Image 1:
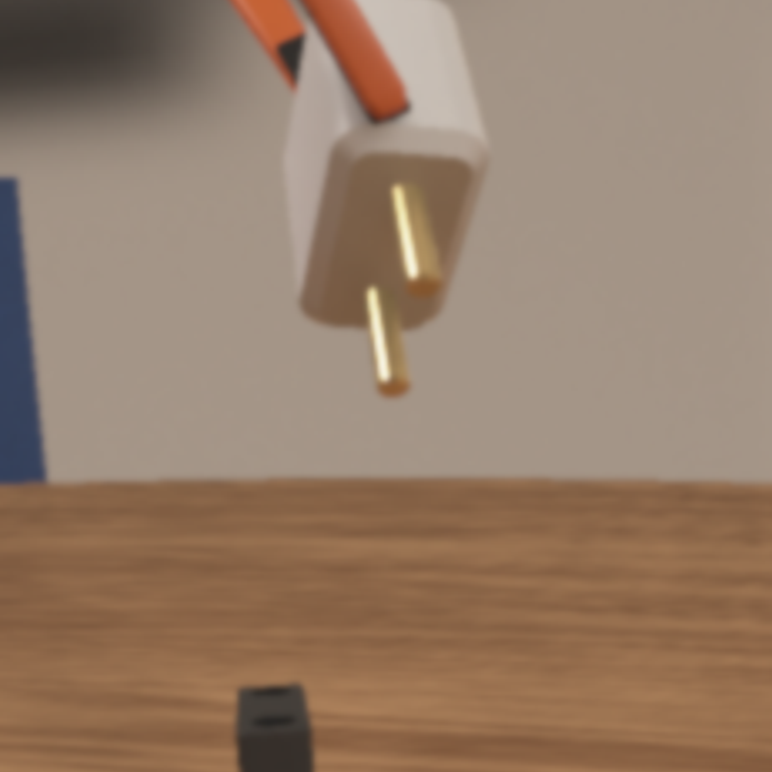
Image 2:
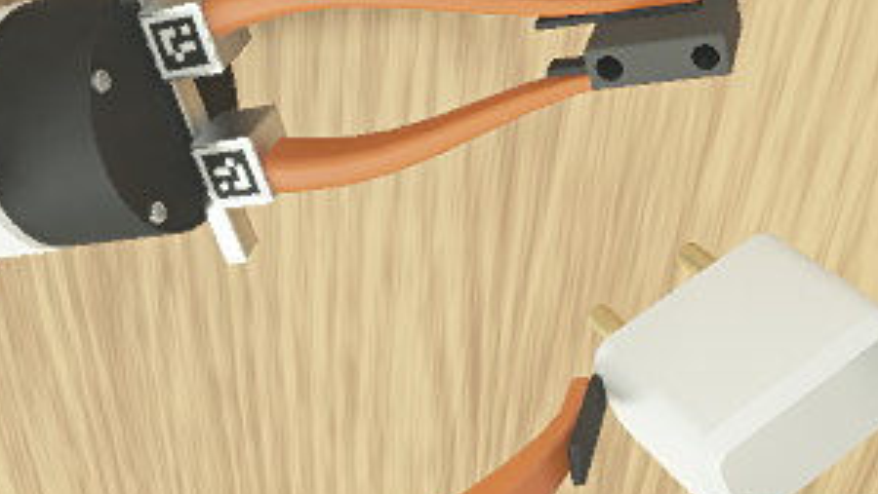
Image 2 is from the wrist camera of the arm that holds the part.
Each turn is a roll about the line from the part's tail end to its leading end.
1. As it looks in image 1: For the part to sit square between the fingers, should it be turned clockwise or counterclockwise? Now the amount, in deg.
14 degrees counterclockwise
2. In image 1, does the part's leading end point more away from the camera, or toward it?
toward
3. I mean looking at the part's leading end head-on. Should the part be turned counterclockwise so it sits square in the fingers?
yes
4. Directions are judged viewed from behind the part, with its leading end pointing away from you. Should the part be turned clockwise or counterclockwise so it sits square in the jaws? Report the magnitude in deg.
14 degrees clockwise
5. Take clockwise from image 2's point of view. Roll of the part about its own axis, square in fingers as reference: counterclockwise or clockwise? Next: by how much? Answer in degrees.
14 degrees counterclockwise
